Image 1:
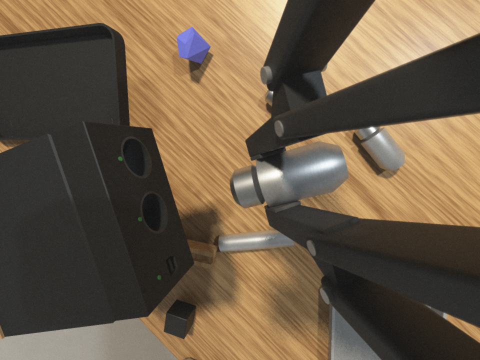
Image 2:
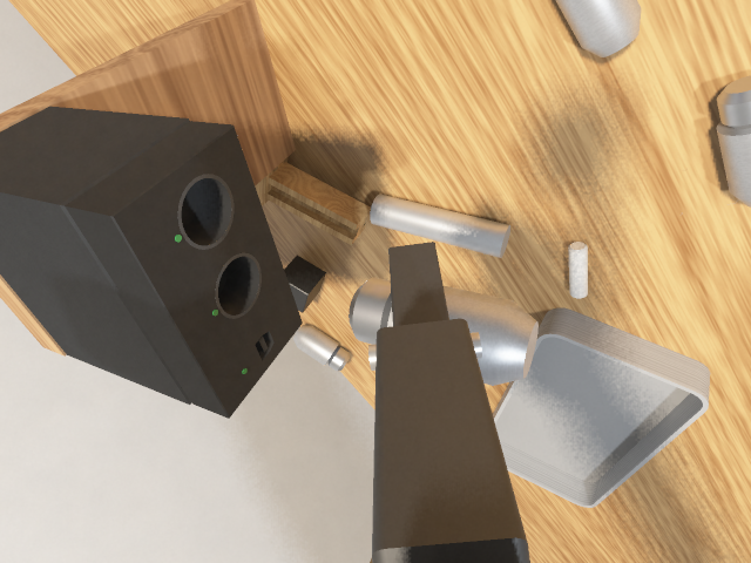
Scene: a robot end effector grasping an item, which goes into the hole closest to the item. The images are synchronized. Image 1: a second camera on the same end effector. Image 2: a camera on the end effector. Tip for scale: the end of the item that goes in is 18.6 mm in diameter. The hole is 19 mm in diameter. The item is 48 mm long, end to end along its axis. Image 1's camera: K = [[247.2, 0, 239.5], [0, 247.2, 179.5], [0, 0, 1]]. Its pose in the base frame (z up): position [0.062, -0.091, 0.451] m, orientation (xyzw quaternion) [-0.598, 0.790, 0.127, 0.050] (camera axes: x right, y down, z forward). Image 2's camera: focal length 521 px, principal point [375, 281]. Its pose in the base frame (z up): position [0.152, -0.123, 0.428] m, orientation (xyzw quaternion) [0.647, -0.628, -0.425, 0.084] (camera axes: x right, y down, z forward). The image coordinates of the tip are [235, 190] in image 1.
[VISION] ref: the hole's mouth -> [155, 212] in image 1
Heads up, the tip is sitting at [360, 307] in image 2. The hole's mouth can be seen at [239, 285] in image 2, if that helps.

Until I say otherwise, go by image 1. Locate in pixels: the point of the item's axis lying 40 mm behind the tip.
[322, 167]
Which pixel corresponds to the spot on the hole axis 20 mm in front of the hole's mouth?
[190, 202]
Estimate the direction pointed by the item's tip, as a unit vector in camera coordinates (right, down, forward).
[-0.93, 0.25, 0.26]
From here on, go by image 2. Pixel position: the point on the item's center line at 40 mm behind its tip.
[497, 341]
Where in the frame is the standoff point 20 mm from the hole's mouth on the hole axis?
[291, 299]
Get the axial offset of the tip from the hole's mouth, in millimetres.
42 mm
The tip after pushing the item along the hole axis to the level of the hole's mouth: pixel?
[246, 278]
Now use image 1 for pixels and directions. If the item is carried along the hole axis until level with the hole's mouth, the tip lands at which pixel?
[159, 210]
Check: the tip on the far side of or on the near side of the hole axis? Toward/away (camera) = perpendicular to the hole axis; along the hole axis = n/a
far side
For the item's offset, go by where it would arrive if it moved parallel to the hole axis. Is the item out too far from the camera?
Yes
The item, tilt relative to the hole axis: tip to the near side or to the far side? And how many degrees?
0 degrees
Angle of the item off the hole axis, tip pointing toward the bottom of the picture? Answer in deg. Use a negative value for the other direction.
0
